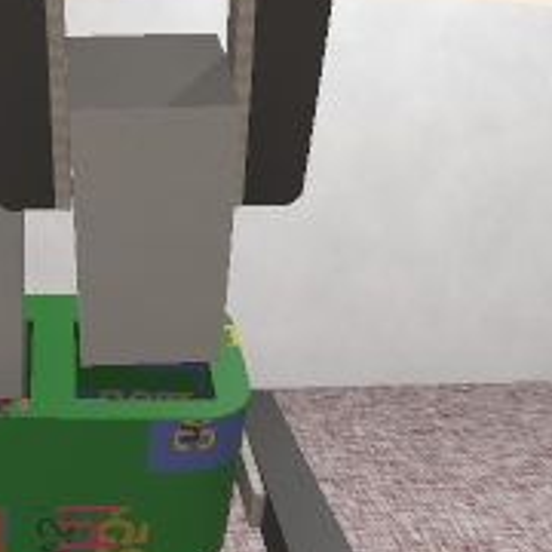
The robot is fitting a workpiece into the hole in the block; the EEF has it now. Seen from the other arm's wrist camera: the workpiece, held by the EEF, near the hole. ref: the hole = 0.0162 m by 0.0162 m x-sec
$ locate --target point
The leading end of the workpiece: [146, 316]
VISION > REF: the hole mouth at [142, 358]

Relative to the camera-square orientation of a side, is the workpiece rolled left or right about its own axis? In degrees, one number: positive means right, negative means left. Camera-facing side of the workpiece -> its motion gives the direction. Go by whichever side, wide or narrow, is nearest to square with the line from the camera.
5
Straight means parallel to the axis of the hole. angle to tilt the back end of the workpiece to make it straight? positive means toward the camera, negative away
-9°
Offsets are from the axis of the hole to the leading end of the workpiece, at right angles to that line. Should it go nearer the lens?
No
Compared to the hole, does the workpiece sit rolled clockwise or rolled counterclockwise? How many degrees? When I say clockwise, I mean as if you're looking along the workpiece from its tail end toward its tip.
0°
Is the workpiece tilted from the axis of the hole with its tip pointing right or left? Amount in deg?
Right, 2°
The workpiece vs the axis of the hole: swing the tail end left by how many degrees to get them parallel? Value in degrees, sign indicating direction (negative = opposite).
-2
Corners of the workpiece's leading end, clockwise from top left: [78, 276], [204, 272], [220, 361], [80, 366]
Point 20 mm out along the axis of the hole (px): [152, 209]
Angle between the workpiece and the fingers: 5°
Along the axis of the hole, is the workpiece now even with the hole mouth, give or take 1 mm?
No
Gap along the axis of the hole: 11.5 mm
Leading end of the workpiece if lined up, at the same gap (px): [148, 276]
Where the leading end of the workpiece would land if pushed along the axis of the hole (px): [139, 402]
